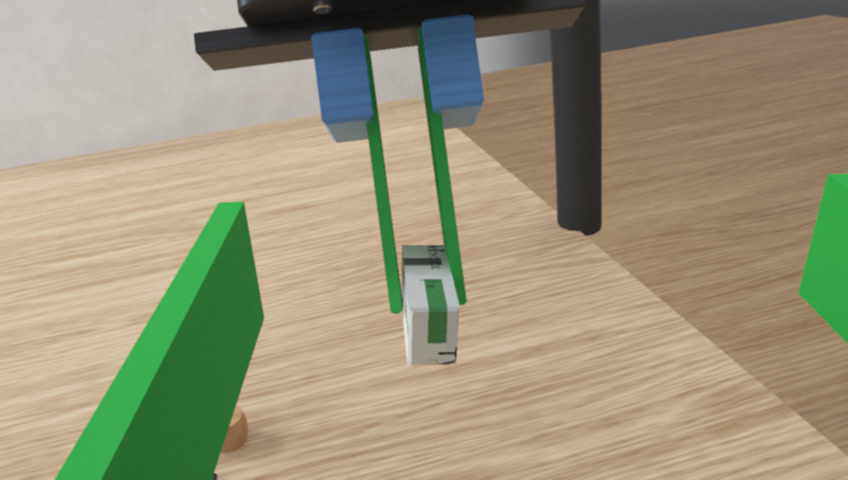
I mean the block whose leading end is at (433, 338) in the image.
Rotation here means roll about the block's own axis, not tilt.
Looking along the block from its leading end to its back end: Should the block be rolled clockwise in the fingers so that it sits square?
no
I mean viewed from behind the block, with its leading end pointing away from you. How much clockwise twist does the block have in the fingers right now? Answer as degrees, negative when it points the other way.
-7.7
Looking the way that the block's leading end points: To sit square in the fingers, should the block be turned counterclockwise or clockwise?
clockwise
